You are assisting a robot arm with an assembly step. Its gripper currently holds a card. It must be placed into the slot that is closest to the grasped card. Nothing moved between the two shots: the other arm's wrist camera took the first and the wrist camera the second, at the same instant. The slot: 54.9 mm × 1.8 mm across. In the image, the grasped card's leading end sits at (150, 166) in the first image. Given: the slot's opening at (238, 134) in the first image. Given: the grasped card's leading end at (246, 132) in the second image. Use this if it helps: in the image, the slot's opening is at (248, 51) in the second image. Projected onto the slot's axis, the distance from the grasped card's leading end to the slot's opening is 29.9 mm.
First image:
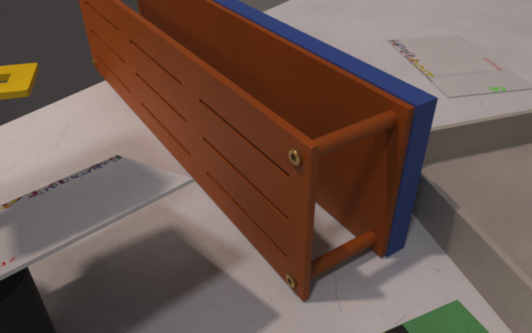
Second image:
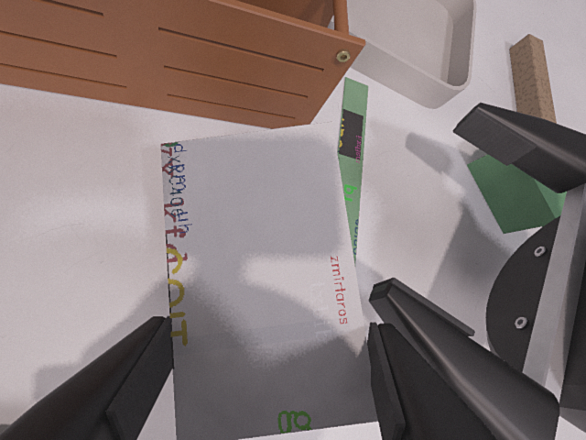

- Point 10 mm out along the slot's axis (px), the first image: (211, 143)
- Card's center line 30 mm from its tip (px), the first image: (48, 213)
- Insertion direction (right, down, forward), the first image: [0.83, -0.33, 0.44]
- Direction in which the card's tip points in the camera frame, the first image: [0.76, -0.41, 0.51]
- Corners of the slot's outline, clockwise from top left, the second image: (160, 27), (322, 68), (320, 71), (160, 32)
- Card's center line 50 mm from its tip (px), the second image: (263, 295)
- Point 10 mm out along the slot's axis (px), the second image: (248, 77)
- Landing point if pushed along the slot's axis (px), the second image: (248, 52)
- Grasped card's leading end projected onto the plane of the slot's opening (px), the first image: (239, 135)

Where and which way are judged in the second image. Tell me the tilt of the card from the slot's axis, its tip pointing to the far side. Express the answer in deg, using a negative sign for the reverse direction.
-3

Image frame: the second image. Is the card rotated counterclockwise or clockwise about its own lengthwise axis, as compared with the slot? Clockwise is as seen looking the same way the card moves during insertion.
Counterclockwise

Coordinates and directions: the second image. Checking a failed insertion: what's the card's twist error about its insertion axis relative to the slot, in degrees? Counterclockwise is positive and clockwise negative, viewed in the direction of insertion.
21°

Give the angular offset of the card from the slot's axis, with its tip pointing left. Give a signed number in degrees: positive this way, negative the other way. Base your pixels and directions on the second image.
7

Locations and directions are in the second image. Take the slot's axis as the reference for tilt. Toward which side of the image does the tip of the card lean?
Left
